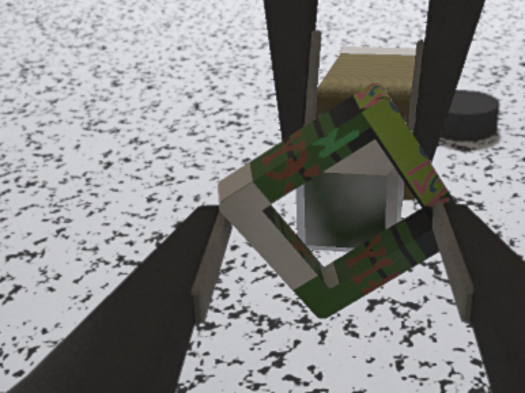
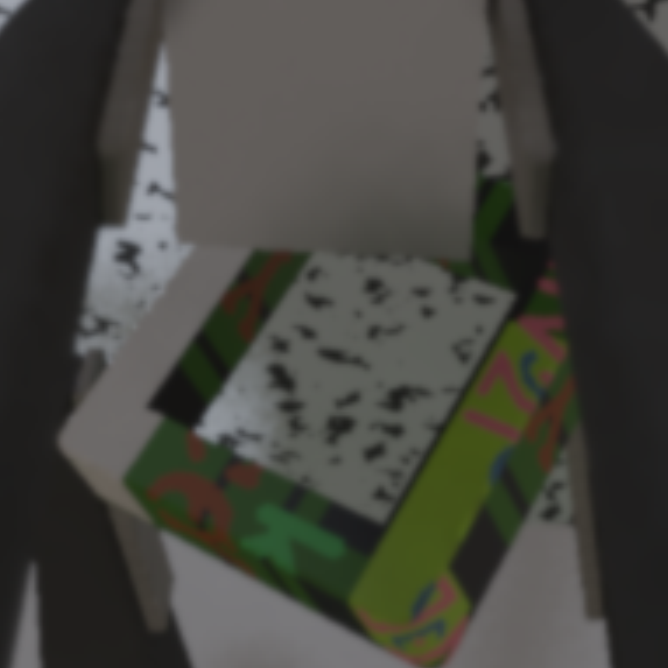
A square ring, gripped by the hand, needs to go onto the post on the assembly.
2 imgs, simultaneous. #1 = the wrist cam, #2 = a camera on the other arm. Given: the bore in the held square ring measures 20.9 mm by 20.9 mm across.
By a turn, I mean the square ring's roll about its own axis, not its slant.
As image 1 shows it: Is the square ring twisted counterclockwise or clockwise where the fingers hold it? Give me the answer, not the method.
Counterclockwise

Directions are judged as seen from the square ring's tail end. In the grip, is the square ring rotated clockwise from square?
No
